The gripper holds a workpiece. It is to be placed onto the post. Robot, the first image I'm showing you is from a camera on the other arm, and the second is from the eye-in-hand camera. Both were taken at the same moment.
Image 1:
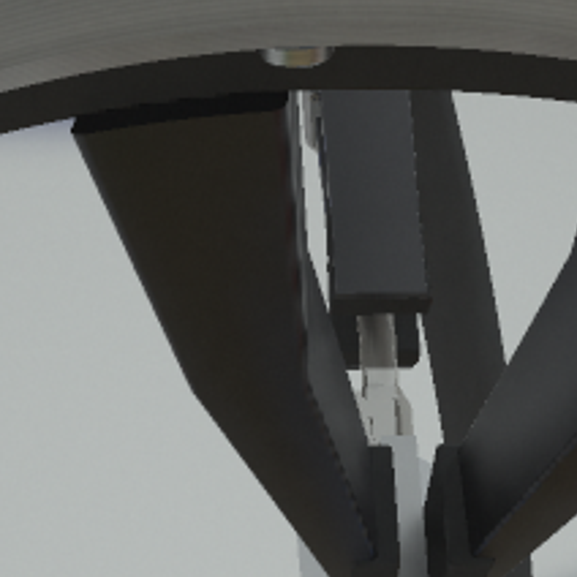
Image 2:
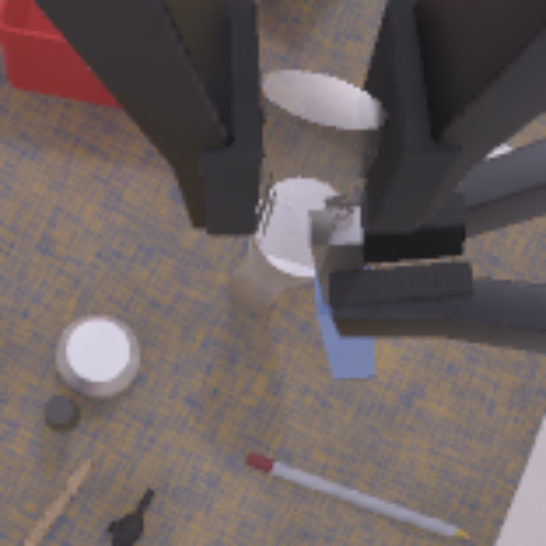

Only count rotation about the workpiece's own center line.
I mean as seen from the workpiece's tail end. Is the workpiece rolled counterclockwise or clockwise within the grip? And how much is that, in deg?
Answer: Clockwise, 20°
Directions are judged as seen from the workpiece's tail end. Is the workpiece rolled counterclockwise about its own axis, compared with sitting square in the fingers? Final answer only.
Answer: No
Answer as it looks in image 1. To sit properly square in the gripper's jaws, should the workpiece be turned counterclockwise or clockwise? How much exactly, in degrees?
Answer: Clockwise, 20°
